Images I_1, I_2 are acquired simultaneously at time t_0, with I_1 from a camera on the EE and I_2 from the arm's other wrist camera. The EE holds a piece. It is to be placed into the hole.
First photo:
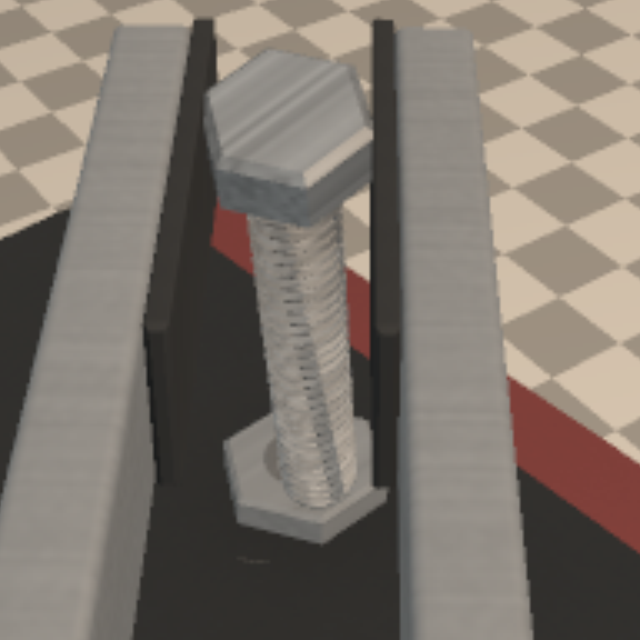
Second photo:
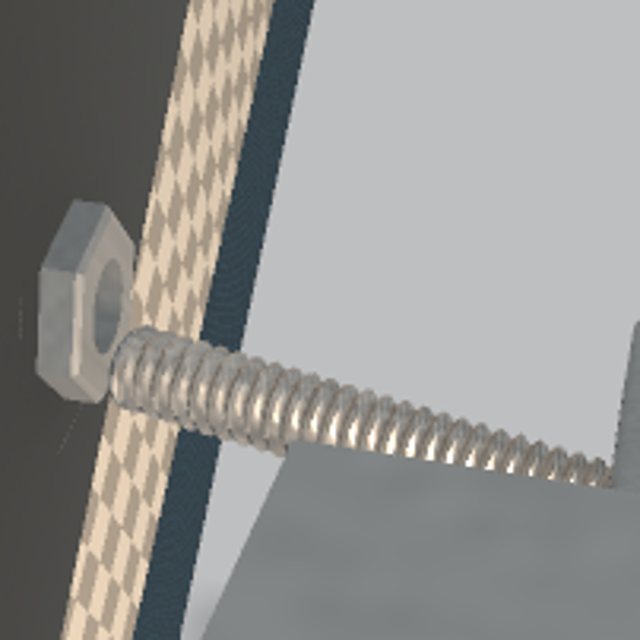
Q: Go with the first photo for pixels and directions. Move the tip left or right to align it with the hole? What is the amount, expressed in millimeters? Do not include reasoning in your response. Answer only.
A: Left, 1.1 mm

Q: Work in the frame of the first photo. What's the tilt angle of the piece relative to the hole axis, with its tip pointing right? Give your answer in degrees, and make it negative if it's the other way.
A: 2

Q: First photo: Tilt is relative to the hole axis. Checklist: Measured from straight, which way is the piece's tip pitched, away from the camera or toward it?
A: The tip is pitched 18° away from the camera.

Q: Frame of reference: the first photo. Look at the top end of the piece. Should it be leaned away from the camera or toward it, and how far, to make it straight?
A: Away from the camera, 18 degrees

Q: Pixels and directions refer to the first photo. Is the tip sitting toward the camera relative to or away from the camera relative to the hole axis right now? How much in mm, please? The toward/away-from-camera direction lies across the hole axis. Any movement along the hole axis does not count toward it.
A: Toward, 5.1 mm

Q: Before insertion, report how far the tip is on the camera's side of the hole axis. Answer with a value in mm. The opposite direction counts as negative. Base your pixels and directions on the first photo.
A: 5.1
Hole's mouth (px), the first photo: (304, 456)
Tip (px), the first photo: (318, 475)
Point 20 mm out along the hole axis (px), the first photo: (302, 258)
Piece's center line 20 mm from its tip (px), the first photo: (306, 336)
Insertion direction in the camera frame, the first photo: [0.00, 0.85, 0.52]
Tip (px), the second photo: (133, 366)
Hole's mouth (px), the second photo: (108, 306)
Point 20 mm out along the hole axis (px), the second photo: (404, 347)
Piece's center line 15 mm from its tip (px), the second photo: (339, 428)
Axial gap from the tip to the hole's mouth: 3.0 mm
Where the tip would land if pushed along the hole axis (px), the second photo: (85, 360)
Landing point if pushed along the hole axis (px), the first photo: (318, 503)
